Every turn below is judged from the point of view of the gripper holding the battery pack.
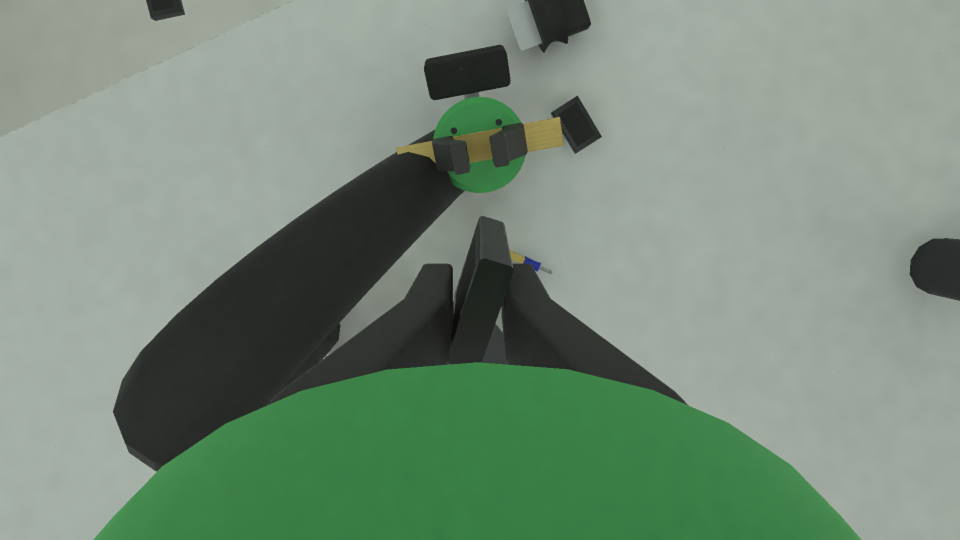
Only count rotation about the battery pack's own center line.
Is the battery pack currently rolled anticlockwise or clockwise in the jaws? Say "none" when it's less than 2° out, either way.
clockwise
